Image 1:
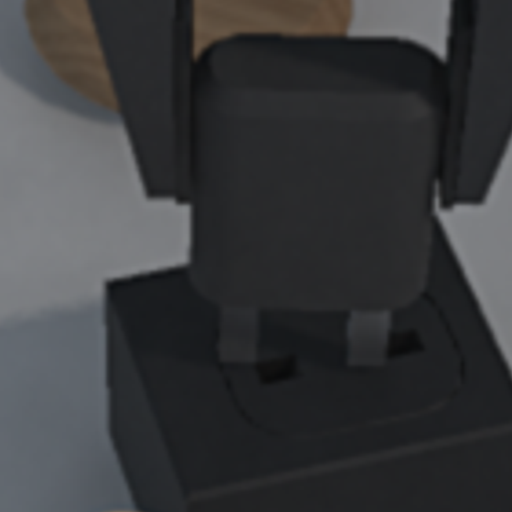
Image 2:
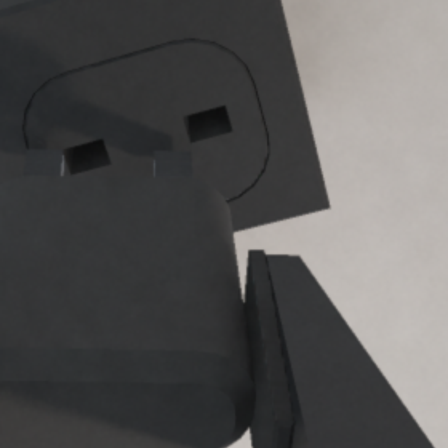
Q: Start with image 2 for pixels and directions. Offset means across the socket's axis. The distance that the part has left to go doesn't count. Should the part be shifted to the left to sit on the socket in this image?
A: No
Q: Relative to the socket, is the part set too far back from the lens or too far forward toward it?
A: Too far back from the lens, 2 mm.
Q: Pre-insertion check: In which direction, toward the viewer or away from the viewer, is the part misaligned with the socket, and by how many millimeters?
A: Away from the viewer, 2 mm
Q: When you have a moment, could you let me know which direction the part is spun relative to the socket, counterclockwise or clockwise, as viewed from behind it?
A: Clockwise
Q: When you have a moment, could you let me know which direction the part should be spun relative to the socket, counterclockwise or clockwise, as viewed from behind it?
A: Counterclockwise
